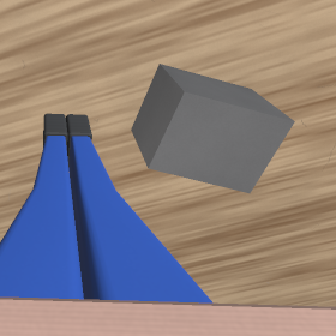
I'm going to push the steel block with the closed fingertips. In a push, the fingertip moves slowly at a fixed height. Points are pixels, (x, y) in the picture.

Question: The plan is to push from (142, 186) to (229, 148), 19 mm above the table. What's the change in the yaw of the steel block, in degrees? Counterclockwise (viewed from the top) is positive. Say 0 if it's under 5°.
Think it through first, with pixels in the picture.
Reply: In the picture, it goes mostly right.
The center of mass is at (203, 126).
The push's line passes below the center of mass.
Pushing right, below the center of mass, turns it counterclockwise.
Answer: 31
